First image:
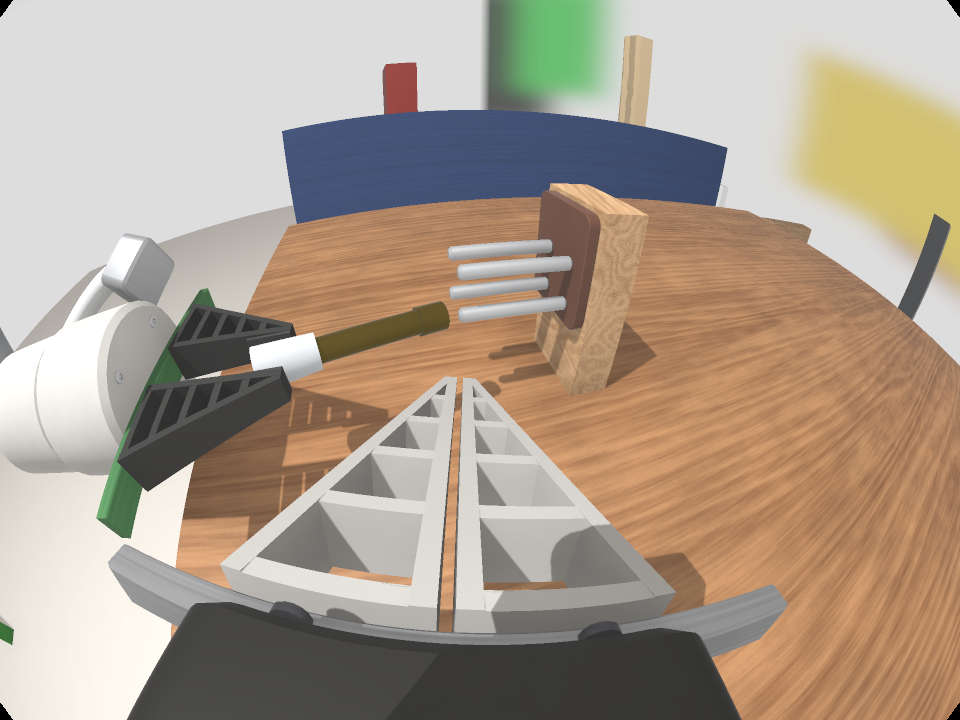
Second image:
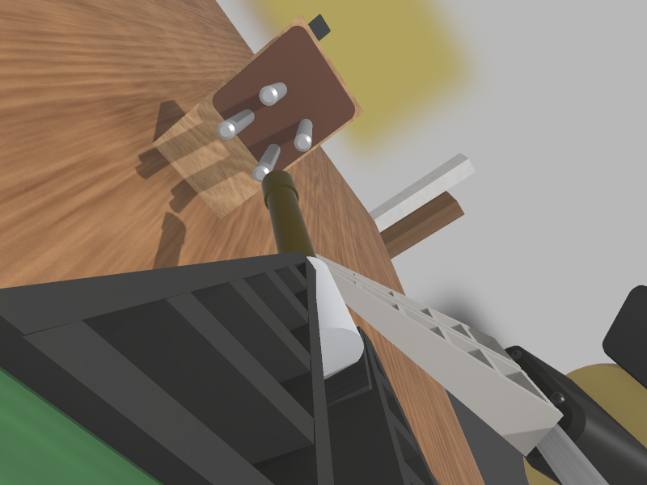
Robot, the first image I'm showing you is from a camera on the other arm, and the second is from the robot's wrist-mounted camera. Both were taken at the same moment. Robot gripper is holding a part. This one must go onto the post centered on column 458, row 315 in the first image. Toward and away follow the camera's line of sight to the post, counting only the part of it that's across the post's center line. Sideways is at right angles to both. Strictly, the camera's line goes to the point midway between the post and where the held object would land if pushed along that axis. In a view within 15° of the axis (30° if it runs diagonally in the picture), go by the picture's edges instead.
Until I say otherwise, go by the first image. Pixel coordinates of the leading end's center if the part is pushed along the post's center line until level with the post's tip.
x=461, y=312
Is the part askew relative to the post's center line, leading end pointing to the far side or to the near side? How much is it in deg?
15° to the far side
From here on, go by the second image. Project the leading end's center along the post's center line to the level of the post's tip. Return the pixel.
x=279, y=179
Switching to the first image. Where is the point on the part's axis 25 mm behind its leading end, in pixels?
x=387, y=330
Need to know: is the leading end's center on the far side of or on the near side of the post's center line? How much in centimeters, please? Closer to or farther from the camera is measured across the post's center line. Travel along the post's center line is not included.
0.76 cm to the near side
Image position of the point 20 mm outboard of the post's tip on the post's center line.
x=414, y=322
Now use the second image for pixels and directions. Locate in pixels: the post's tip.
x=260, y=175
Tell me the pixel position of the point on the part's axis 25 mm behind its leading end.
x=287, y=219
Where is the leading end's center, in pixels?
x=277, y=184
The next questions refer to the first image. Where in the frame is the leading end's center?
x=443, y=315
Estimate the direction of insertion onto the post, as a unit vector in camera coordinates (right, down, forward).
[0.97, -0.16, 0.21]
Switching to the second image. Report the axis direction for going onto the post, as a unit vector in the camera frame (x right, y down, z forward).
[0.00, -0.43, 0.90]
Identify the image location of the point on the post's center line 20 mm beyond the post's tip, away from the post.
x=253, y=189
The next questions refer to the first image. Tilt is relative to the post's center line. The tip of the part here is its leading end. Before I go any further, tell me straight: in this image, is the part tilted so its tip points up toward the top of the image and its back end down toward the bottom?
Yes
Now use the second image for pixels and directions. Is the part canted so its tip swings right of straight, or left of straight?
Left
